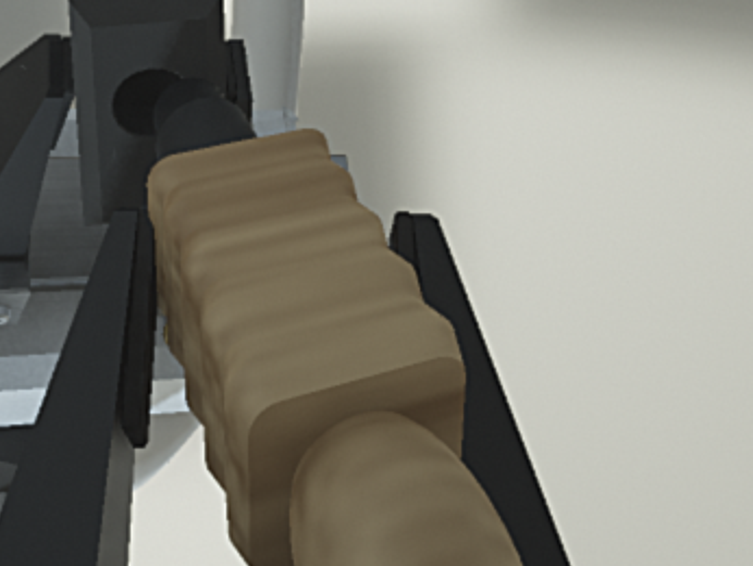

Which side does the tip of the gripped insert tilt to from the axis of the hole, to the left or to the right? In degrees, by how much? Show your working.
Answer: Tip at (188, 109)
50 mm back along its center line: (373, 500)
If it were straight, that would be at (258, 541)
The difference has a component of 119.5 px to the right
At about 14.29 px/mm, that's 119.5 / 14.29 = 8.4 mm
Its tail end leans asin(8.4 / 50) = 10° that way, so its tip points to the left
Answer: left, 10°
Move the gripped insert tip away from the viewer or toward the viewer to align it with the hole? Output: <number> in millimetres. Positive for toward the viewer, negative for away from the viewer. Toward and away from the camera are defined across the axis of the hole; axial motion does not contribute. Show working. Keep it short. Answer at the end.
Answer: Tip at (188, 109), hole at (152, 103)
Gap along the axis ≈ 1.5 mm
Pushed straight in, it lands at (186, 101)
Its miss has a component of 3.3 px away from the viewer
Scale that way ≈ 7.32 px/mm
Offset = 3.3 / 7.32 = 0.5 mm
Answer: 0.5
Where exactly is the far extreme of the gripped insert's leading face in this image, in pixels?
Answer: (192, 138)
